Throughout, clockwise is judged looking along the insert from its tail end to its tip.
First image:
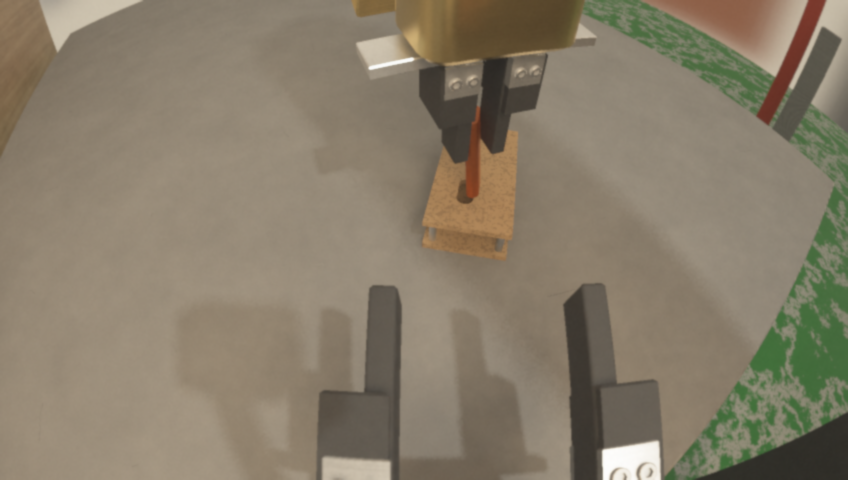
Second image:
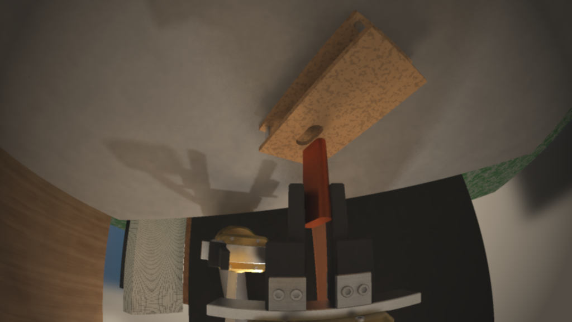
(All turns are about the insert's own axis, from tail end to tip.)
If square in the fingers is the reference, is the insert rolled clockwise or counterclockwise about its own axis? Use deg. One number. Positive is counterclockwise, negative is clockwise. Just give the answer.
-31
